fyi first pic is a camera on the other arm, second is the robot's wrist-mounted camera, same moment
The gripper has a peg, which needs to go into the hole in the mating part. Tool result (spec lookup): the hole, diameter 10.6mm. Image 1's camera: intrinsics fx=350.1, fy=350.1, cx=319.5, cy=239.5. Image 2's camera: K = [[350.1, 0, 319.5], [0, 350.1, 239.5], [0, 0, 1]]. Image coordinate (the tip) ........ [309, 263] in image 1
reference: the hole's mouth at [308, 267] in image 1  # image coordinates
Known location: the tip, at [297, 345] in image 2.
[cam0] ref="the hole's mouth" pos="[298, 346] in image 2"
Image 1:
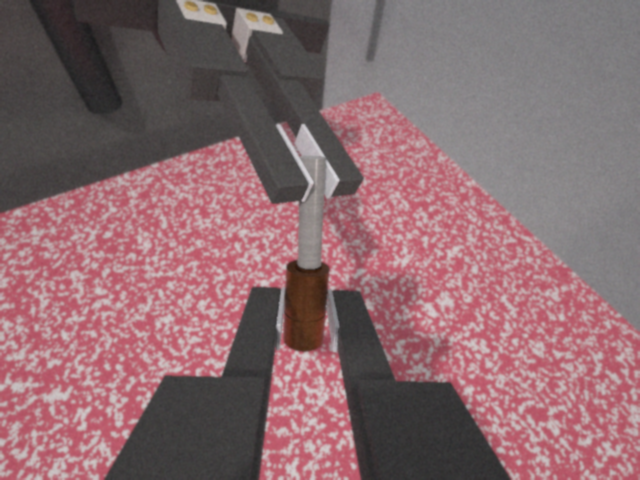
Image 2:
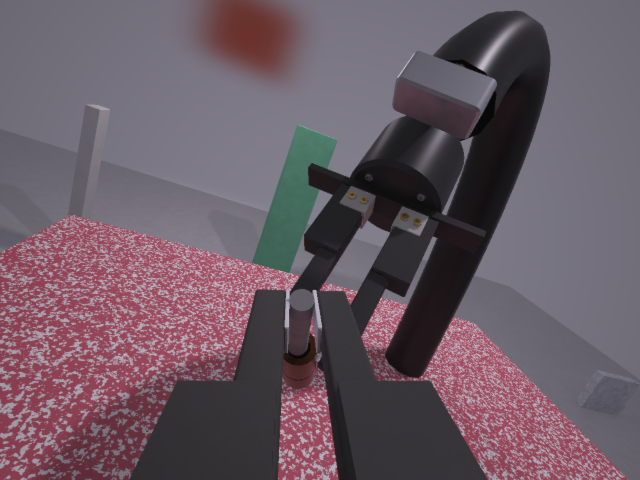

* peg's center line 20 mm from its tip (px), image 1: [310, 213]
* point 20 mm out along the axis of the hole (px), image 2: [298, 326]
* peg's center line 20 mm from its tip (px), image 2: [299, 325]
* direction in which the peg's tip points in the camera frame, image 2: [-0.09, 0.64, 0.76]
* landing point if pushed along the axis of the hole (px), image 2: [297, 346]
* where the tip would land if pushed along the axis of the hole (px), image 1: [309, 267]
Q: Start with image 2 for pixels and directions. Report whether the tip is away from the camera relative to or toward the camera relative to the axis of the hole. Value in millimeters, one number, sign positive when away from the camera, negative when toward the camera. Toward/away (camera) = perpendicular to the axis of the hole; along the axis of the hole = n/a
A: 0.0
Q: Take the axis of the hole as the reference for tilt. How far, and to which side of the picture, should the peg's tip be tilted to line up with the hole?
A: 2° to the right
